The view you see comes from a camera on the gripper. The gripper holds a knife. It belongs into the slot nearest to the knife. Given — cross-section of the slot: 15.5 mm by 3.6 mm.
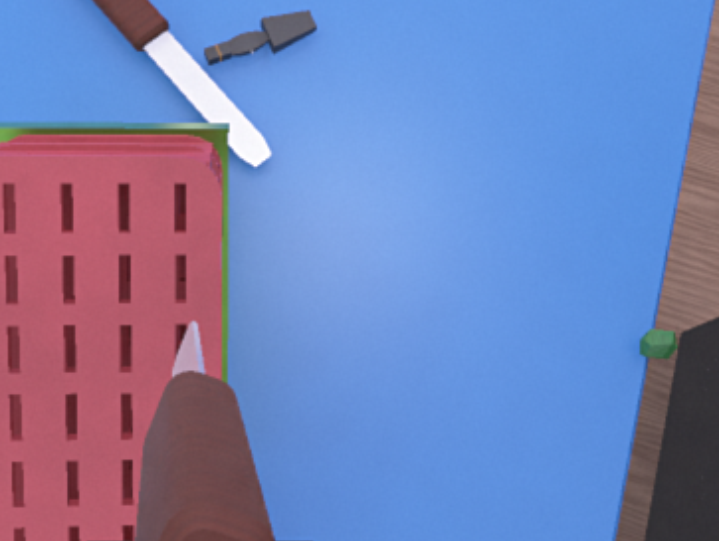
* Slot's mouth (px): (180, 279)
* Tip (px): (184, 341)
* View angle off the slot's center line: 16°
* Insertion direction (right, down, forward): [-0.07, -0.16, 0.98]
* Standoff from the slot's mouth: 64.5 mm
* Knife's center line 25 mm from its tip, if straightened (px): (178, 379)
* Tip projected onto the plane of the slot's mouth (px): (193, 270)
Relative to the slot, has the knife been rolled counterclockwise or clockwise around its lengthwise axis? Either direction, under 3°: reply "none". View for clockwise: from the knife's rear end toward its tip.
Clockwise
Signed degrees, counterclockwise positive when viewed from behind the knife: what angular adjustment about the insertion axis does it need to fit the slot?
+22
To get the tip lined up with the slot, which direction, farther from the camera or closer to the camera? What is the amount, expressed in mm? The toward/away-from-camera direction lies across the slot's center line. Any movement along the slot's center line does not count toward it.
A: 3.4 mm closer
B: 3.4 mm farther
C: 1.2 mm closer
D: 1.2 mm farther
B
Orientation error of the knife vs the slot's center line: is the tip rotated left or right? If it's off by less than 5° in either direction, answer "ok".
ok
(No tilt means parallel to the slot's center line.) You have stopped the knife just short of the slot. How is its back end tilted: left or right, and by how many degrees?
Right, 2°
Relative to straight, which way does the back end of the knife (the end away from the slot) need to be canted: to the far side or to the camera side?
Far side
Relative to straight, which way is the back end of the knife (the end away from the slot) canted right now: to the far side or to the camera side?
Camera side
